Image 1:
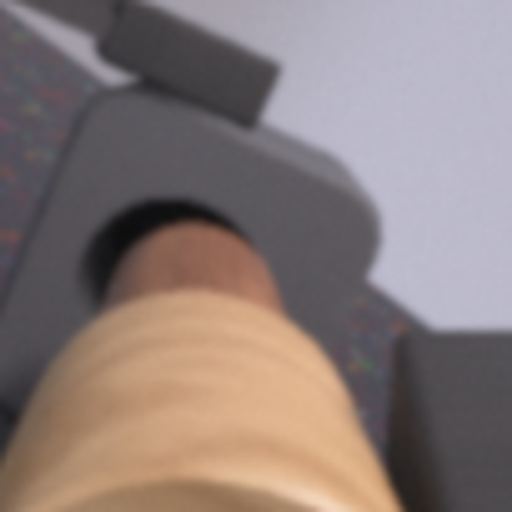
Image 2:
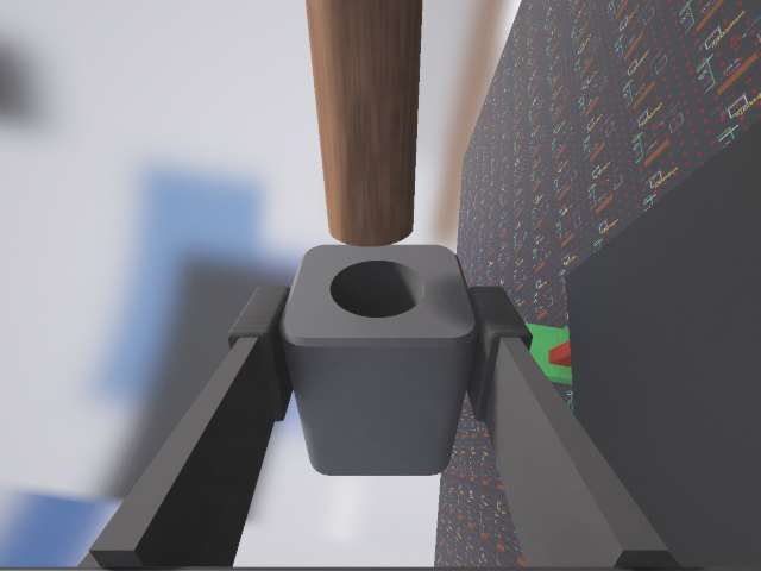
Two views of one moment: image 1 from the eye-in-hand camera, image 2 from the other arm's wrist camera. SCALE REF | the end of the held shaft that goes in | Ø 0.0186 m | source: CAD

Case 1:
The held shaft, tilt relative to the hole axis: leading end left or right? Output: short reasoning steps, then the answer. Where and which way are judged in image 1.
Leading end at [192, 311]
50 mm back along its center line: [191, 418]
If it were straight, that would be at [161, 413]
The difference has a component of 30.3 px right
At about 12.97 px/mm, that's 30.3 / 12.97 = 2.3 mm
Its rear end leans asin(2.3 / 50) = 3° that way, so its leading end points left
=> Left

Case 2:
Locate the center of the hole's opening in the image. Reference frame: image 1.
[169, 291]

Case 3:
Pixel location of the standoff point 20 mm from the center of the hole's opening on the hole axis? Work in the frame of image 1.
[157, 319]

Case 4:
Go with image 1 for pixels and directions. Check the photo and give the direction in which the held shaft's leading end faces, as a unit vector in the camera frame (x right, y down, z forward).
[-0.01, -0.18, 0.98]

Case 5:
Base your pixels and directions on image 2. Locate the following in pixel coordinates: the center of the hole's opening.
[377, 286]

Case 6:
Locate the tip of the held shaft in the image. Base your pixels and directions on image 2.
[371, 227]

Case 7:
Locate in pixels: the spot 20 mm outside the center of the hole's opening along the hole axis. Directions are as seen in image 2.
[377, 207]

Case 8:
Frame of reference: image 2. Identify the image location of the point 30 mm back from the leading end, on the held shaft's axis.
[366, 68]

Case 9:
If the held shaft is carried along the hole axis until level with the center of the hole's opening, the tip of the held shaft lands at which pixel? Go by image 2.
[371, 278]

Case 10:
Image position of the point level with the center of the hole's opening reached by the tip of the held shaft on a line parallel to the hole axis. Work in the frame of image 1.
[198, 292]
